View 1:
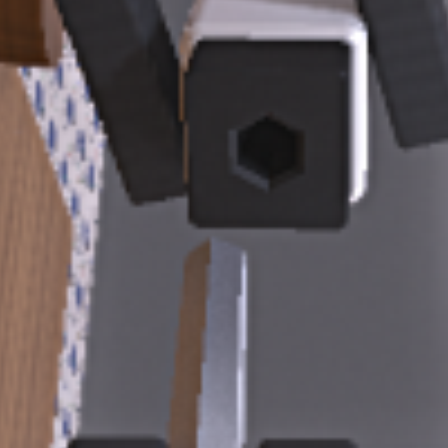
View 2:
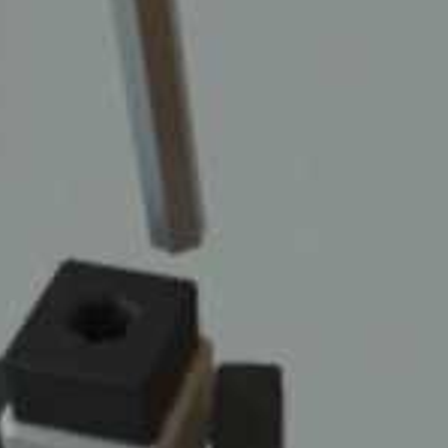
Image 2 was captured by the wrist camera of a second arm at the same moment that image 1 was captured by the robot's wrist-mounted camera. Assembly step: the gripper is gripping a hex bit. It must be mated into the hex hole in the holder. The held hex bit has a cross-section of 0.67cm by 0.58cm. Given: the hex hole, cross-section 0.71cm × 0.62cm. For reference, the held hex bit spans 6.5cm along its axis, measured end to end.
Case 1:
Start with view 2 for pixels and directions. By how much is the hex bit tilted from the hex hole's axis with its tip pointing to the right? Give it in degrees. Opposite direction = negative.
4

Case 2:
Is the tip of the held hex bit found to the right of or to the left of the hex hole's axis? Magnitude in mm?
right, 9.0 mm

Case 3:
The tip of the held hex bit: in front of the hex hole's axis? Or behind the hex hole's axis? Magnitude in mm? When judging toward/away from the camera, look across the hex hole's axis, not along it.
behind, 8.5 mm

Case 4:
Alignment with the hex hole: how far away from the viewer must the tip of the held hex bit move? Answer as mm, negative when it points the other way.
-8.5

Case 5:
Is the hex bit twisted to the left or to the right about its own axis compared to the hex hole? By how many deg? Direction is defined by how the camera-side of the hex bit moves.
right, 7°

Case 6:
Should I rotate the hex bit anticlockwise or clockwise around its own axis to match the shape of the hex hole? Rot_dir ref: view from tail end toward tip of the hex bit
clockwise

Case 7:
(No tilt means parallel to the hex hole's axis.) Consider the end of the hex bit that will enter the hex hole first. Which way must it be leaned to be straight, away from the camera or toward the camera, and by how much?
Away from the camera, 2°

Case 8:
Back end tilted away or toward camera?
away
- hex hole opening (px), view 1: (267, 151)
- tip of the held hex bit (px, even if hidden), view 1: (216, 264)
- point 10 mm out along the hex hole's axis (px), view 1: (259, 192)
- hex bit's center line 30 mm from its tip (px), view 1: (206, 421)
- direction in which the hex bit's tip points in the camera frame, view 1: [-0.10, -0.38, 0.92]
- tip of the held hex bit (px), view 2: (178, 239)
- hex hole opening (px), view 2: (103, 317)
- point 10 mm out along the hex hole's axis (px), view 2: (95, 245)
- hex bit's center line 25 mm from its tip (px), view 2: (150, 44)
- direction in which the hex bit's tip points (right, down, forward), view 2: [0.07, 0.82, 0.57]
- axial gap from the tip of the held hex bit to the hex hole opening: 3.1 mm
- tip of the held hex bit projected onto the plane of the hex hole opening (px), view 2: (180, 260)
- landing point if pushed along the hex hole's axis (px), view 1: (219, 251)
